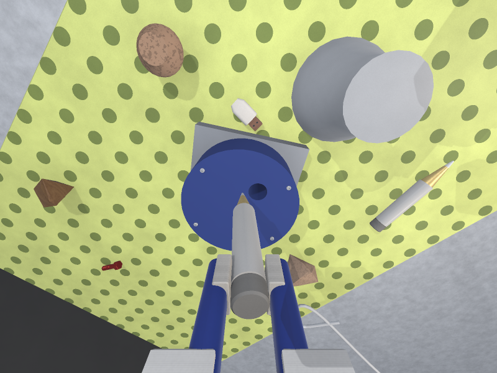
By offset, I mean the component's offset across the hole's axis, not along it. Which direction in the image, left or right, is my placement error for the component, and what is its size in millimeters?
Left, 15.0 mm

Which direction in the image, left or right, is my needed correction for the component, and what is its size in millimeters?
Right, 15.0 mm

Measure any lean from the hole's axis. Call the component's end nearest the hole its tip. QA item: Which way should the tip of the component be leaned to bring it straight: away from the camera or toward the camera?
The tip should be leaned 4° toward the camera.

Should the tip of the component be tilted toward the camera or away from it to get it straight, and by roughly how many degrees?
Toward the camera, 4°

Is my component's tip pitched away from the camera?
Yes.

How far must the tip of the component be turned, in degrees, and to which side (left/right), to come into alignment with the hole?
5 degrees, right

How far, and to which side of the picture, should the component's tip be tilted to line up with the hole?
5° to the right

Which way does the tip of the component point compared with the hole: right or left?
Left

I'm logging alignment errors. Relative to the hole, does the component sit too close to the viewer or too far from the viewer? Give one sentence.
It sits too close to the viewer.

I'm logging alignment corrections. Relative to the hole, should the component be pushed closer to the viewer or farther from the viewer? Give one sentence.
It should be pushed farther from the viewer.
